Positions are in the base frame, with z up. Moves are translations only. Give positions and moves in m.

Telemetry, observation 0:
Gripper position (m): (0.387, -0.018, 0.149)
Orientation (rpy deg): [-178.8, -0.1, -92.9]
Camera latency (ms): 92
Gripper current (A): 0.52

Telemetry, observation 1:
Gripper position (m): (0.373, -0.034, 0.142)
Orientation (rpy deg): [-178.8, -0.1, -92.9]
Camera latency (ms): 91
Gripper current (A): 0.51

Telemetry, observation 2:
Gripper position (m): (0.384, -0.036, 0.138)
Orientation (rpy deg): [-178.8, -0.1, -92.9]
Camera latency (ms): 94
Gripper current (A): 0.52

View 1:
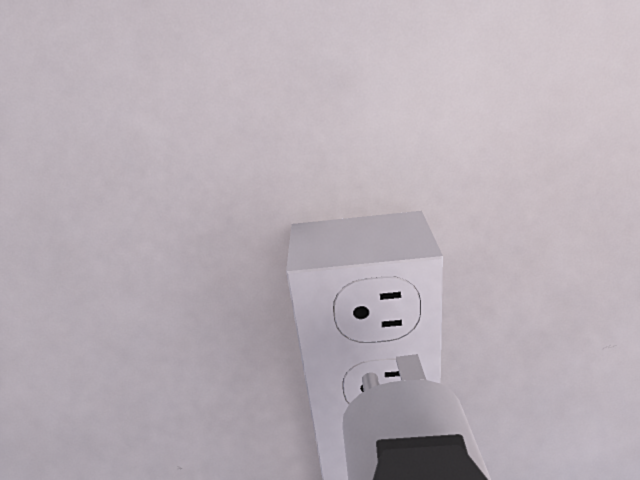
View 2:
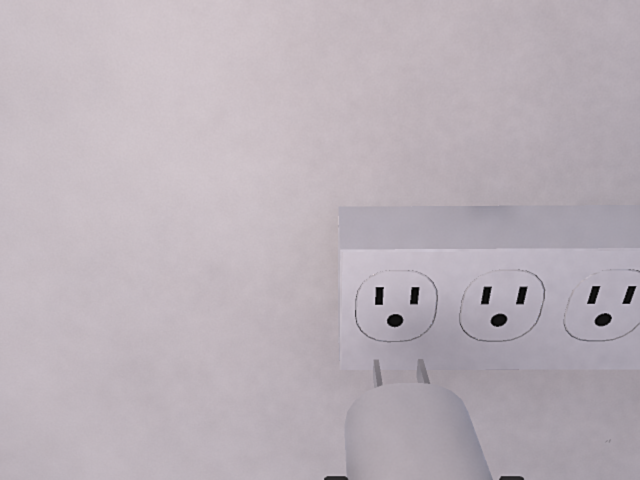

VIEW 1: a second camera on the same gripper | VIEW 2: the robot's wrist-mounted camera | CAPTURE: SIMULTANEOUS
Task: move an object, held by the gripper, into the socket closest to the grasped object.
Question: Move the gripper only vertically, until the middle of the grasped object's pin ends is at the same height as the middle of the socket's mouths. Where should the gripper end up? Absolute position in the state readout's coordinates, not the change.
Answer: (0.384, -0.036, 0.102)
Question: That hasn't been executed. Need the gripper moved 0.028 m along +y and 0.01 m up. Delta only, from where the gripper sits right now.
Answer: (0.000, 0.028, 0.010)
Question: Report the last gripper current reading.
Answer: 0.52 A
